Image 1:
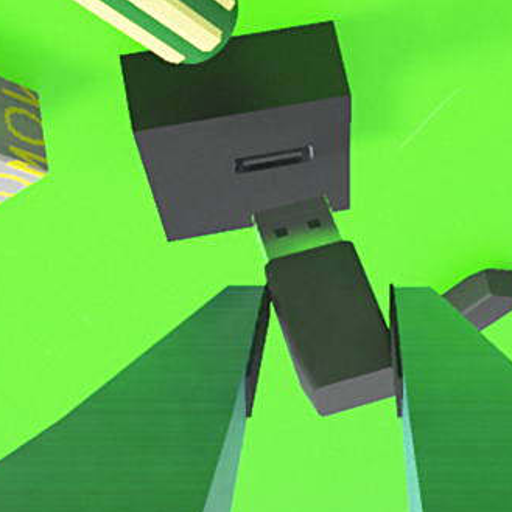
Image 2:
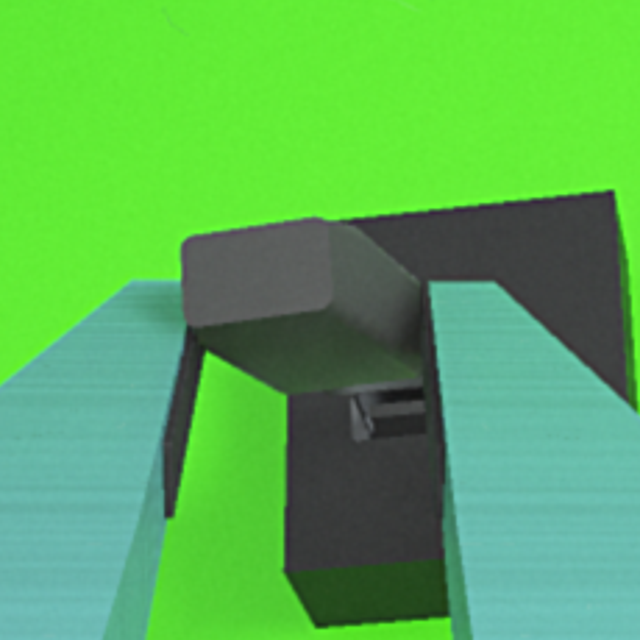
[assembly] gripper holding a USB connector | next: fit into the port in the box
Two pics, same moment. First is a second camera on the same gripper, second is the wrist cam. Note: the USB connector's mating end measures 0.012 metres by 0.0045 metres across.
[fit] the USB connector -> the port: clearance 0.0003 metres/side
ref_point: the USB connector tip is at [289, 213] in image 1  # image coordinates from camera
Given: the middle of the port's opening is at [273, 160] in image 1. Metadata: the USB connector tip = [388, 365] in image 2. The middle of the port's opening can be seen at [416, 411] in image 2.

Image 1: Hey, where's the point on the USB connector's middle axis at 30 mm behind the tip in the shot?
[343, 355]
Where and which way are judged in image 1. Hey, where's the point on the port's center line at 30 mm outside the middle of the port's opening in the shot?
[309, 329]
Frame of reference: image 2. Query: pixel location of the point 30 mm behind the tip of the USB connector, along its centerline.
[284, 292]
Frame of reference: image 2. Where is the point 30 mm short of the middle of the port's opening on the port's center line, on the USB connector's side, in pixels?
[351, 243]
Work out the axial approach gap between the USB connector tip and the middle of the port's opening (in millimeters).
10 mm
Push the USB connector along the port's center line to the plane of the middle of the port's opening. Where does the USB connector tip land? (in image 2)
[408, 416]
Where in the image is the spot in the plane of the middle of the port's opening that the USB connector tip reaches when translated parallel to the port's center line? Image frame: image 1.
[278, 157]
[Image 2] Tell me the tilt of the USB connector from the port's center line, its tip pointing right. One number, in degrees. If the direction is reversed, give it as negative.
11
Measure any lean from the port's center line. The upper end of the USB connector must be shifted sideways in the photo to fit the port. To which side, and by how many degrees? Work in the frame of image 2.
Right, 11°
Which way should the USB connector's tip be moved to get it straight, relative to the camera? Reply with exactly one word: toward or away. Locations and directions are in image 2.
toward
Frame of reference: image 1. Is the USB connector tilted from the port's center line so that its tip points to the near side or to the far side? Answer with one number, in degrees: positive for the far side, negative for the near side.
17
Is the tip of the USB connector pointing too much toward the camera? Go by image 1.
No
